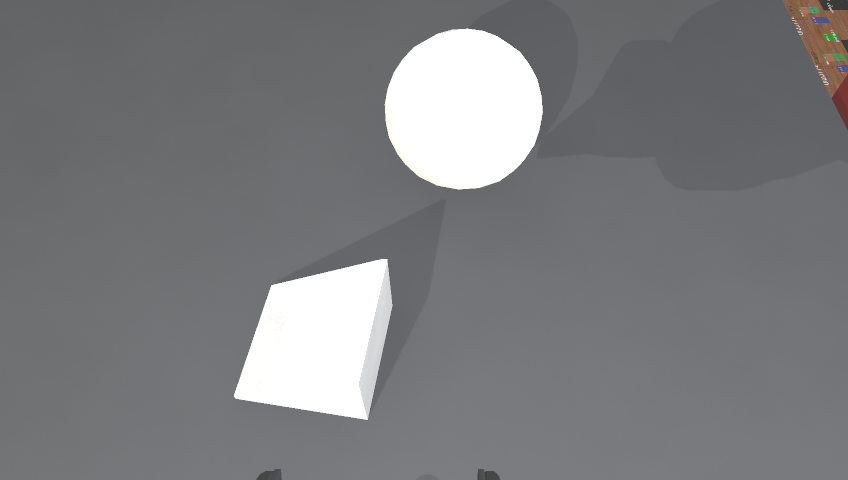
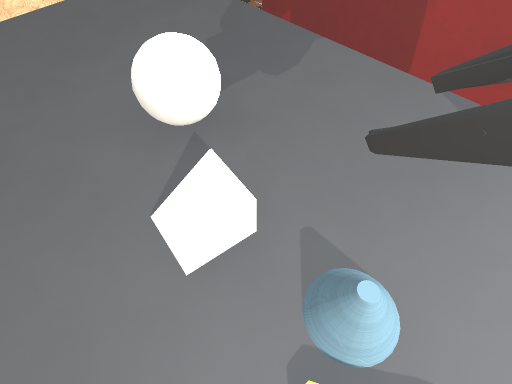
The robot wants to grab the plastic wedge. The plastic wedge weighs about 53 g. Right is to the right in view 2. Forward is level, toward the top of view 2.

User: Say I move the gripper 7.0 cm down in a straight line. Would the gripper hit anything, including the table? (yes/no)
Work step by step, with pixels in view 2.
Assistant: Path of the gripper's tip: (405, 110) to (352, 223)
Height above the table: 12.4 cm to 5.3 cm
Nothing is in the way.
Answer: no
